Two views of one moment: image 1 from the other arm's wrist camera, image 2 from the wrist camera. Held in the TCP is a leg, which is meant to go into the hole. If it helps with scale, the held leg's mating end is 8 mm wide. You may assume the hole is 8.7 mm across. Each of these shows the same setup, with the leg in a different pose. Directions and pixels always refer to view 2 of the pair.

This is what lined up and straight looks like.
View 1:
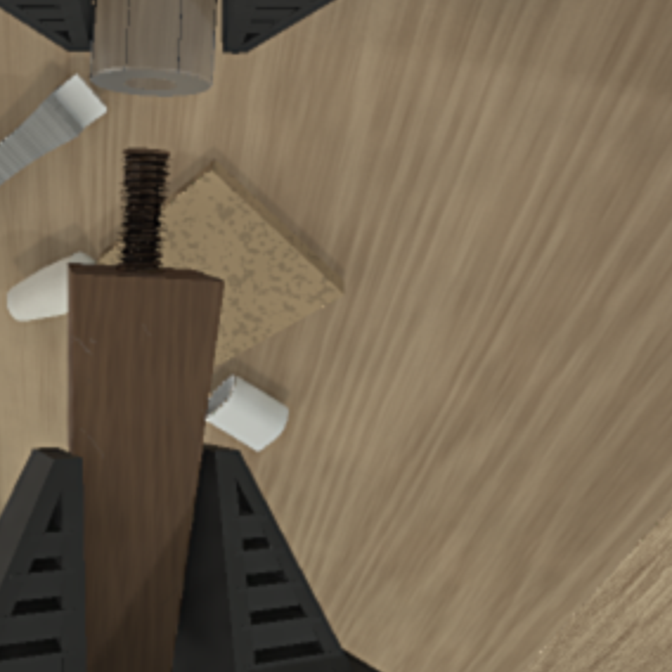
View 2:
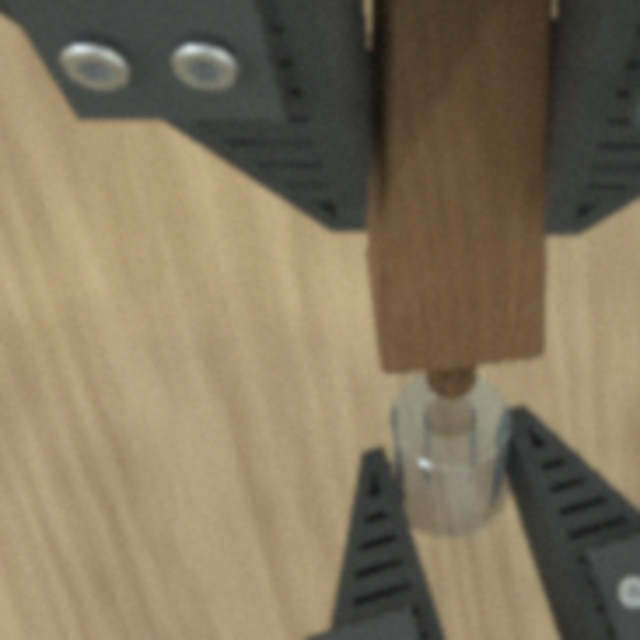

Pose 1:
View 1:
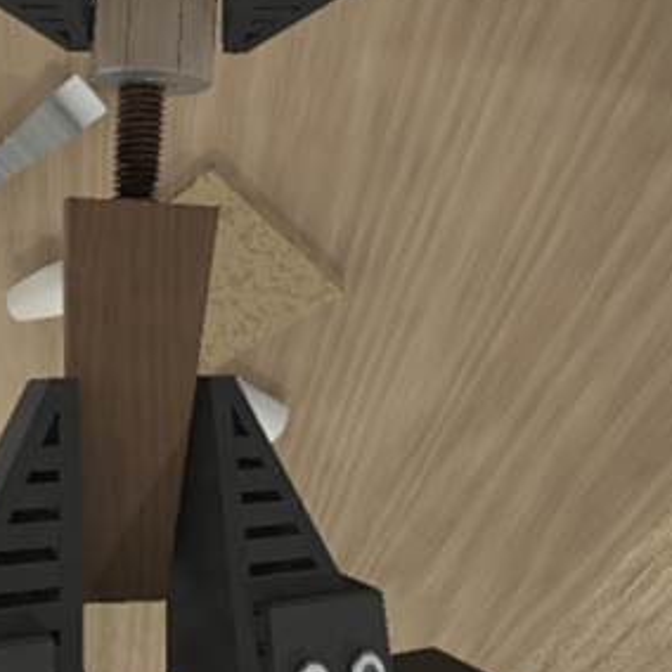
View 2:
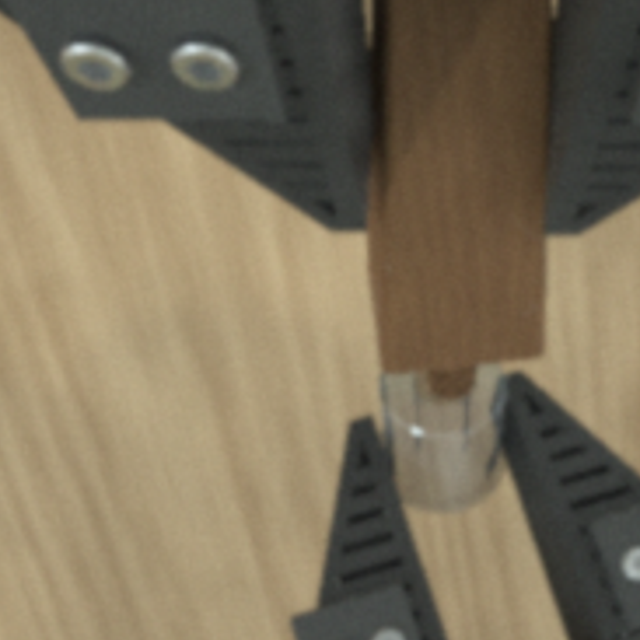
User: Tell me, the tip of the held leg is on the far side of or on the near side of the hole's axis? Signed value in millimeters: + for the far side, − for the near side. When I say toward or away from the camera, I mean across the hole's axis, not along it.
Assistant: 0.3
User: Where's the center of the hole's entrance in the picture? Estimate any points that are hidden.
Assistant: (442, 381)
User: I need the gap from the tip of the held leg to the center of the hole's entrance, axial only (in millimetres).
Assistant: 0.2

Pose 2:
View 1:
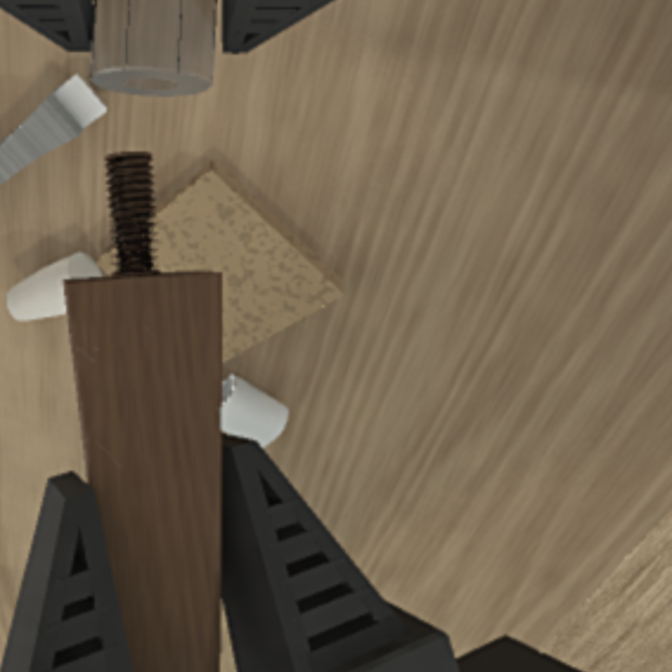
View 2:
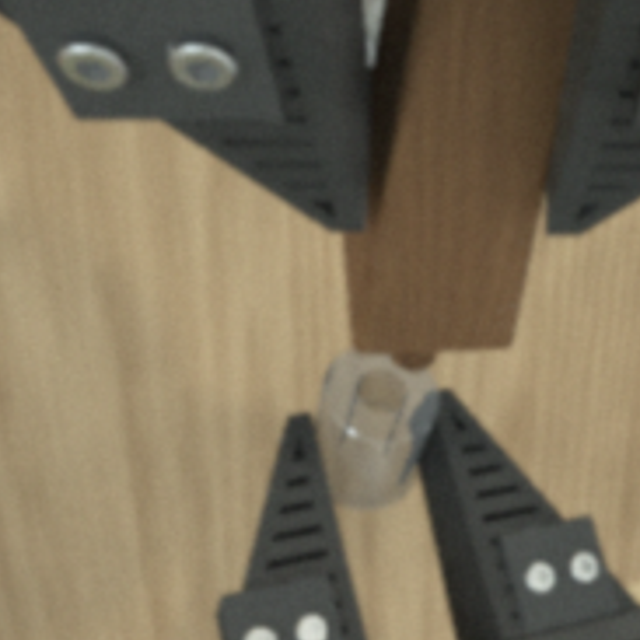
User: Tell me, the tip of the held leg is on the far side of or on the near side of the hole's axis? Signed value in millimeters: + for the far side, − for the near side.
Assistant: 1.3
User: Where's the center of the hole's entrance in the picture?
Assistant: (382, 391)
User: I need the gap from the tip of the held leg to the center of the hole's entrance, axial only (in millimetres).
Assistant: 11.6
